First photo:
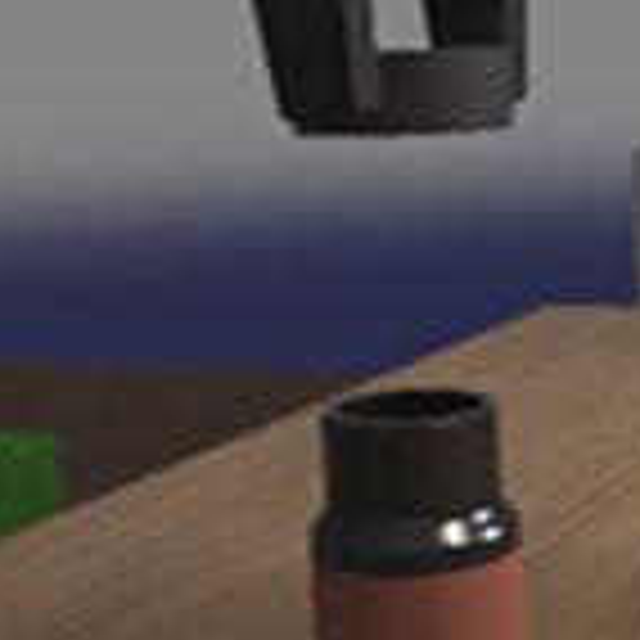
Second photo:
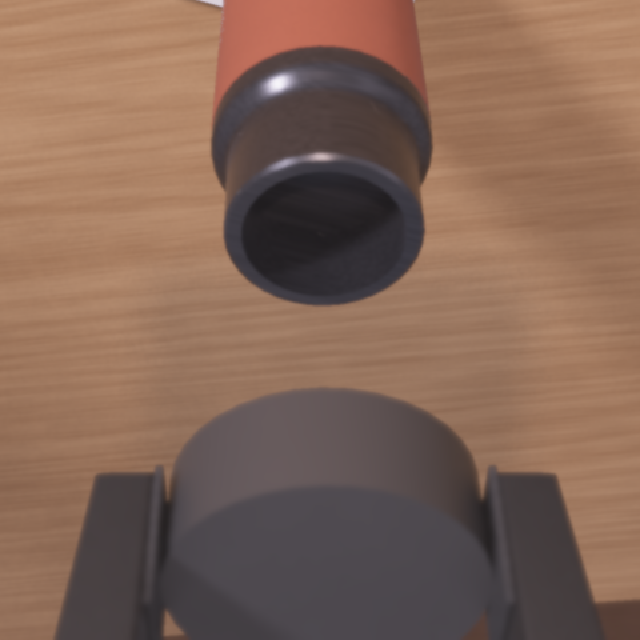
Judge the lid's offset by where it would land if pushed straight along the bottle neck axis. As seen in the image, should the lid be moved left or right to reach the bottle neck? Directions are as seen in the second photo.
Right
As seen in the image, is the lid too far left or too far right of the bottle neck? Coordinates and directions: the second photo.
Too far left
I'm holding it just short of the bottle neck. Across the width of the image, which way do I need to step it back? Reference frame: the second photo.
To the right.
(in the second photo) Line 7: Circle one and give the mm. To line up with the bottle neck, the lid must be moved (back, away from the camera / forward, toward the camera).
Back, away from the camera, 1 mm
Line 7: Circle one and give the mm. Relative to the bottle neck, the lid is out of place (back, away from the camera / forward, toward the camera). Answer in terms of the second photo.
Forward, toward the camera, 1 mm
